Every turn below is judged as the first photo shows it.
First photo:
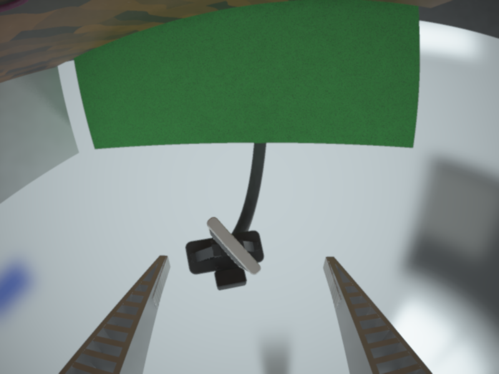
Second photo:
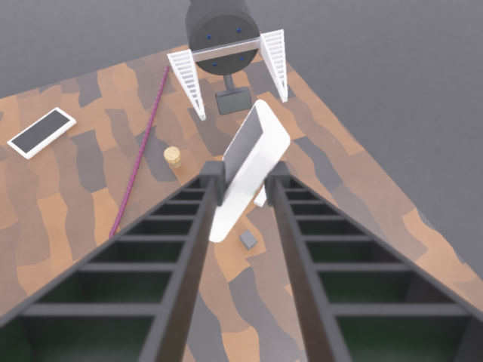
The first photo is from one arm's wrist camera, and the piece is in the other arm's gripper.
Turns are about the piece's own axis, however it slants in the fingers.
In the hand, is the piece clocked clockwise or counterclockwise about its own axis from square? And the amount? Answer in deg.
Counterclockwise, 31°
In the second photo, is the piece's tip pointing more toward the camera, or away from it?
Away
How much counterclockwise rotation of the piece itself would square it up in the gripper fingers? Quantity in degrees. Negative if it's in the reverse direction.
-31
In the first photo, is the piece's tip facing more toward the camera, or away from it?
Toward
